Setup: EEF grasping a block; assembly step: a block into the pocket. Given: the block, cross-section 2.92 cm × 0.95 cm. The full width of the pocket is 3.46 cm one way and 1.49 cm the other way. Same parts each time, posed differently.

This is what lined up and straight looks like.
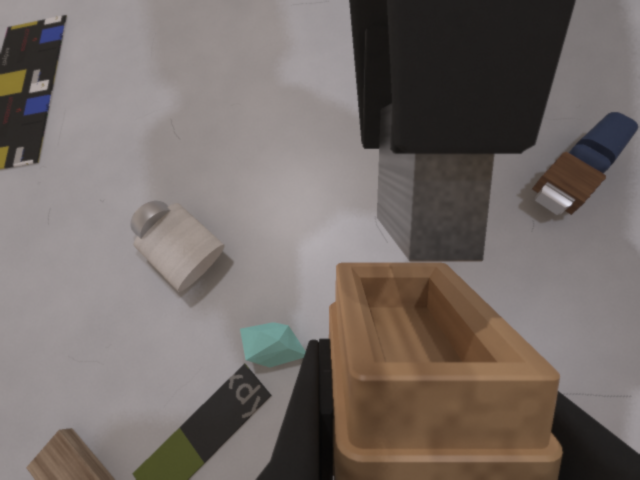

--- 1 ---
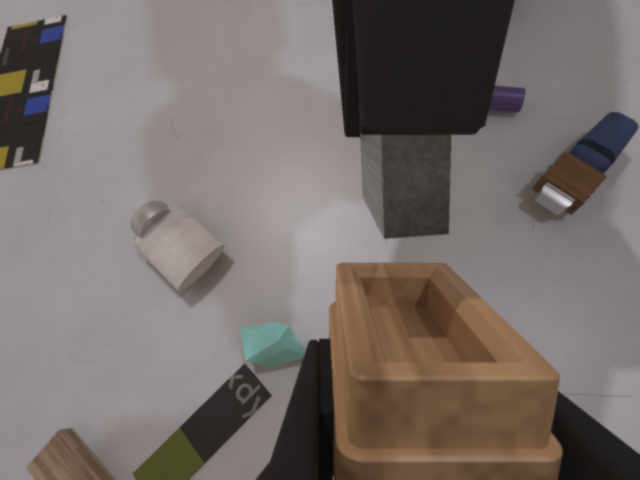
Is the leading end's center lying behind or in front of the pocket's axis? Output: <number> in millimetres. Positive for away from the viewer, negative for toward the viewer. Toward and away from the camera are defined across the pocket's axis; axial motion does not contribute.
7.1

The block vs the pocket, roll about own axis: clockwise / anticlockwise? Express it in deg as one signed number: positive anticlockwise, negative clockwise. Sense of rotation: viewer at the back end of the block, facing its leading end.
0.0

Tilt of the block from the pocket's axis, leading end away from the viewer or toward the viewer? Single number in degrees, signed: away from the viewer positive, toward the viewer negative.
4.8

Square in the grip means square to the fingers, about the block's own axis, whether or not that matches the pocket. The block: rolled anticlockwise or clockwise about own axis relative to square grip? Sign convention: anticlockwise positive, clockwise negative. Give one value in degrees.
-0.2

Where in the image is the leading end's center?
(397, 212)

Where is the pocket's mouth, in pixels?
(413, 300)

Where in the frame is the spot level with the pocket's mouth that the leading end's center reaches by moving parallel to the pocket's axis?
(393, 284)

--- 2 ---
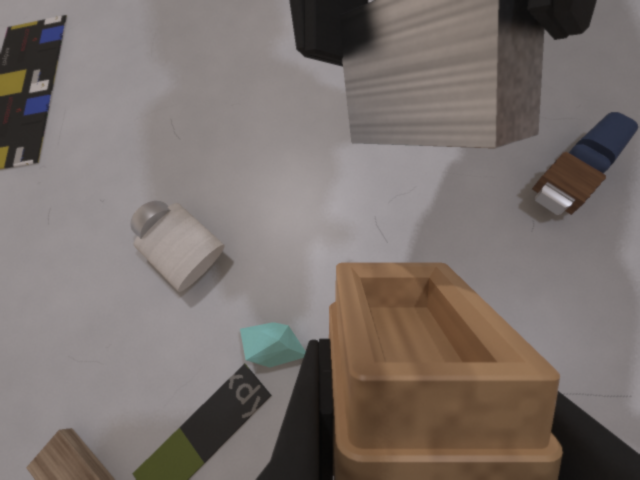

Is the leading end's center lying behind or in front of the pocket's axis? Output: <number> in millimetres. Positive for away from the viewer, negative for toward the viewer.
2.3

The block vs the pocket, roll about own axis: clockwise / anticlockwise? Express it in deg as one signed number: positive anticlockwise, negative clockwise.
33.0

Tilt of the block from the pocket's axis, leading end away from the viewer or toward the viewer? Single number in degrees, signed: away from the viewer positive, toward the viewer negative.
8.3

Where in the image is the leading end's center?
(430, 140)

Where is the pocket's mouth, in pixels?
(413, 300)

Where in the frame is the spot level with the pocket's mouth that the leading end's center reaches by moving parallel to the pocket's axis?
(420, 296)

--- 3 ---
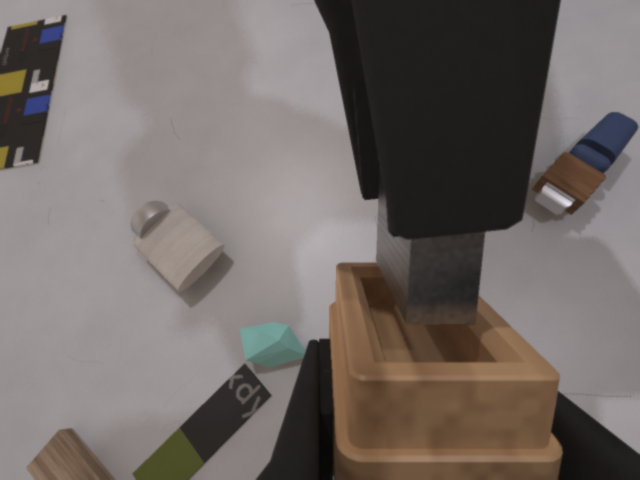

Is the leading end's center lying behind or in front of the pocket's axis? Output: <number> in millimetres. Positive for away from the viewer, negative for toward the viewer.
1.0

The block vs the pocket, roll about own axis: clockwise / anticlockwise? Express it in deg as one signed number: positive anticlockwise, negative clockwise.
0.0

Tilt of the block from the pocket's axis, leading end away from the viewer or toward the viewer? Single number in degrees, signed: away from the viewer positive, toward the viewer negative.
0.0

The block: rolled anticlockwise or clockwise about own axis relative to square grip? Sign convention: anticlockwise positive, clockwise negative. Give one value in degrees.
0.0

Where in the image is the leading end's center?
(415, 286)

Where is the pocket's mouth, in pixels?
(413, 300)

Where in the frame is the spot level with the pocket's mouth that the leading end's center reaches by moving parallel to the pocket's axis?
(414, 298)
